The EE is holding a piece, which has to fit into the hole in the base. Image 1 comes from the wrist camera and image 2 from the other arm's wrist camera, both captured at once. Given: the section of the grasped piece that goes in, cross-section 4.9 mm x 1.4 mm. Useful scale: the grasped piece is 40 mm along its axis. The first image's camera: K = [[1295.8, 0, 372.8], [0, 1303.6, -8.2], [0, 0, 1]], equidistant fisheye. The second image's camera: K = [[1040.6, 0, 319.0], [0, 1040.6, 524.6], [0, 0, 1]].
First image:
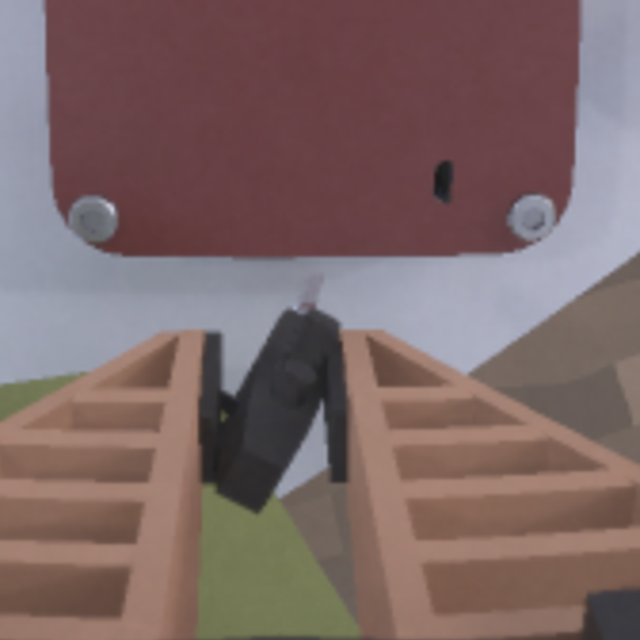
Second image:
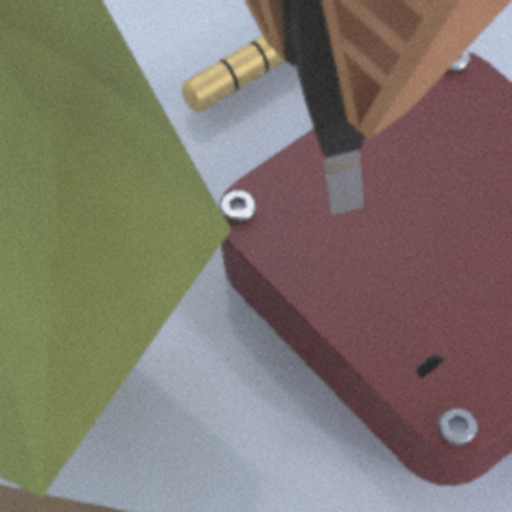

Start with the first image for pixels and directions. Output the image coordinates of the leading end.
x=309, y=290

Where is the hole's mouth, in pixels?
x=442, y=182

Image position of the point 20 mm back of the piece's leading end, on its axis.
x=284, y=371

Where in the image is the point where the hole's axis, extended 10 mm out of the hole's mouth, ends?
x=452, y=206

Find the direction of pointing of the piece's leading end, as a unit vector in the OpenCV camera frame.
[0.07, -0.16, 0.98]

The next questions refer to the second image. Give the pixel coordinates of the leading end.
x=346, y=207

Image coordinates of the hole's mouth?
x=429, y=365

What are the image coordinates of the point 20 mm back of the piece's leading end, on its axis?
x=334, y=96

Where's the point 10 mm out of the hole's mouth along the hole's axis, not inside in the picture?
x=435, y=333

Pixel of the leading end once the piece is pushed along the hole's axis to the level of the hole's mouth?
x=342, y=308

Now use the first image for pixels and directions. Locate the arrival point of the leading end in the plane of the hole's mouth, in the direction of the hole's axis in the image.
x=305, y=212

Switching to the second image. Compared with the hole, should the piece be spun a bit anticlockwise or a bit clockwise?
anticlockwise

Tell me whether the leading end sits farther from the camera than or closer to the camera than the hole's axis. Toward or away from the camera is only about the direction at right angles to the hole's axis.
farther

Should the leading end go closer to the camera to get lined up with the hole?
yes

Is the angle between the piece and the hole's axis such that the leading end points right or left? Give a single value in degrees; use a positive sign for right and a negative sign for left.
+6

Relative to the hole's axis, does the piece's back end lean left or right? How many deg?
6 deg left

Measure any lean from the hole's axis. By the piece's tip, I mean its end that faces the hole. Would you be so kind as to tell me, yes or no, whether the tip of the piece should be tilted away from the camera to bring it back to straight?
Yes

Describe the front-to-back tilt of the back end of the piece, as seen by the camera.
Leaning away from the camera

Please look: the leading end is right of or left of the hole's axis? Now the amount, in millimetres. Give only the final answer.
15 mm left
